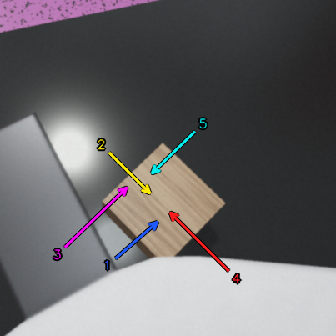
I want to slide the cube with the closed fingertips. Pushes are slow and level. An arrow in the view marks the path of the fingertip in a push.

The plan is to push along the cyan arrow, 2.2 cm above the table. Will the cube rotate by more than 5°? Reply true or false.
true
